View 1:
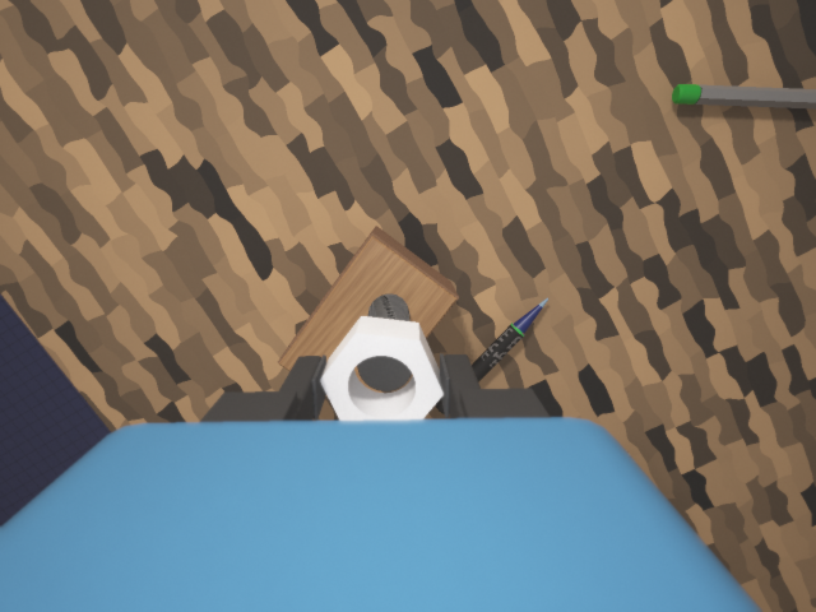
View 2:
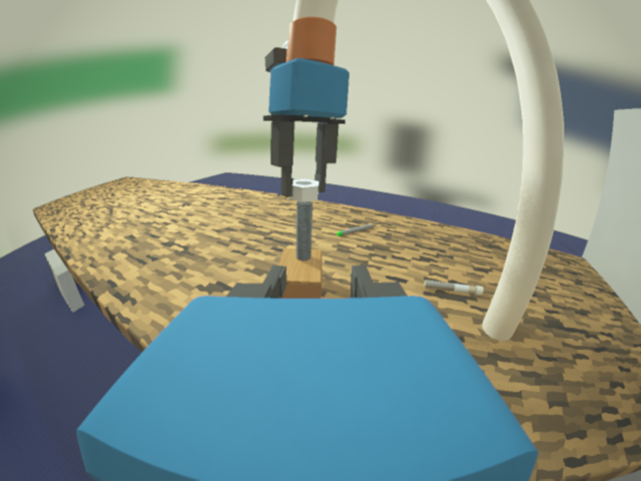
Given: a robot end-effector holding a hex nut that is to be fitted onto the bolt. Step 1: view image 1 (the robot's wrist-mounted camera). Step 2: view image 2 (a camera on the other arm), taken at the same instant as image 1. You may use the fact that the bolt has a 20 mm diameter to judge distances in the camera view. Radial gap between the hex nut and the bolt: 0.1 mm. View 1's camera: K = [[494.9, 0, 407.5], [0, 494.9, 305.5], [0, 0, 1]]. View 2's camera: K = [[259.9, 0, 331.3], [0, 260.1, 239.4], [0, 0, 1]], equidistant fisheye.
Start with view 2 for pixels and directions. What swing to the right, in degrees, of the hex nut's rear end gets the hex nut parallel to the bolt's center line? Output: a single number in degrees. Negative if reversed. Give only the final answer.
0
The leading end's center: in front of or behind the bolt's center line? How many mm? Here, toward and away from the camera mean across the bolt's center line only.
Behind, 2.1 mm
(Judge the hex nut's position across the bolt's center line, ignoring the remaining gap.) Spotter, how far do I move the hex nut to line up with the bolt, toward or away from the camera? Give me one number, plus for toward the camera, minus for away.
+2.1 mm
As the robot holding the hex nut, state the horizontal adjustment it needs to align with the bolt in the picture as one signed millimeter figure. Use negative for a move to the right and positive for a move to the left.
-1.5 mm
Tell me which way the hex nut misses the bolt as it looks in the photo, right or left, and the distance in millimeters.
Left, 1.5 millimeters
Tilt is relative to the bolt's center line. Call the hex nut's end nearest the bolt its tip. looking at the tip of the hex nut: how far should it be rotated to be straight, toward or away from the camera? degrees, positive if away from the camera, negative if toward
-2°
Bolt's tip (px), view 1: (385, 366)
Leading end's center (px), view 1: (384, 365)
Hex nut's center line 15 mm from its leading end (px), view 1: (382, 384)
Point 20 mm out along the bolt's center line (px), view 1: (383, 389)
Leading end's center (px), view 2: (303, 197)
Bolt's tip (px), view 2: (304, 202)
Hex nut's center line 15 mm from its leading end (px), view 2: (303, 184)
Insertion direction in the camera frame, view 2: [-0.06, 0.91, 0.41]
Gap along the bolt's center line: 5.9 mm
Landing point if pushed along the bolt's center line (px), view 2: (303, 202)
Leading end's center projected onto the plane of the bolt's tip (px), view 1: (385, 358)
